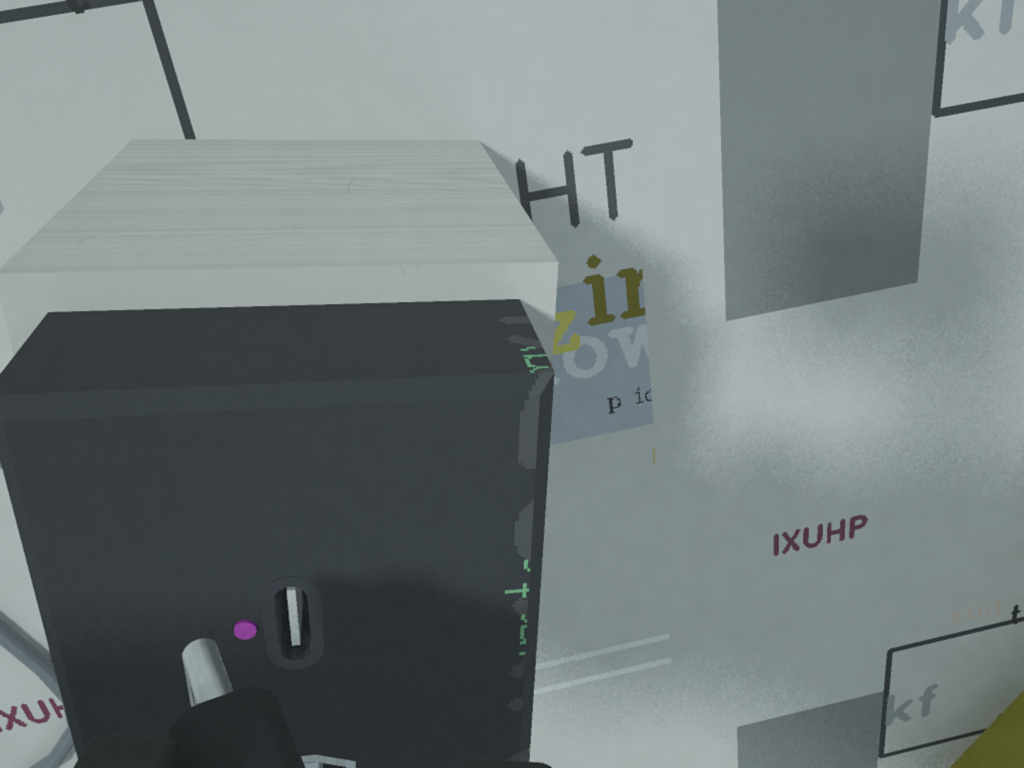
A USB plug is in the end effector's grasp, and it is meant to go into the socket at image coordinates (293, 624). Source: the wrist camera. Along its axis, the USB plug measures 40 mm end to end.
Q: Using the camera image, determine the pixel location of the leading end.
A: (203, 677)
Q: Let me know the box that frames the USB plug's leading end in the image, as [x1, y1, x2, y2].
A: [182, 636, 224, 717]
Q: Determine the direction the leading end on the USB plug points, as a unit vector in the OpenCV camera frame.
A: [-0.49, -0.43, 0.76]
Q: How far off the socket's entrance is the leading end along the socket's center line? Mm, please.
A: 13 mm
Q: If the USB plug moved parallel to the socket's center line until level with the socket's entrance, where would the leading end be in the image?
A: (223, 570)
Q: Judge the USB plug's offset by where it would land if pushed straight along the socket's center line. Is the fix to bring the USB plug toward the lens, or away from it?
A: Away from the lens, 6 mm.
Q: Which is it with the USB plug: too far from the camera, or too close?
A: Too close to the camera, 6 mm.
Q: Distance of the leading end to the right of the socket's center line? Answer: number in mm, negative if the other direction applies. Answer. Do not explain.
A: -7
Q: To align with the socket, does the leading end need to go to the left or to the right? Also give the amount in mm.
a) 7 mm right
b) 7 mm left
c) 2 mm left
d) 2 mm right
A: a
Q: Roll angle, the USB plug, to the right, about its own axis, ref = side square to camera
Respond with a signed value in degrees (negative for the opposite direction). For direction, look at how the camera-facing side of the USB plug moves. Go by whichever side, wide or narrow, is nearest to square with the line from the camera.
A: +6
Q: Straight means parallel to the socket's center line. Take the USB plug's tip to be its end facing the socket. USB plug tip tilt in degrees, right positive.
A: -20
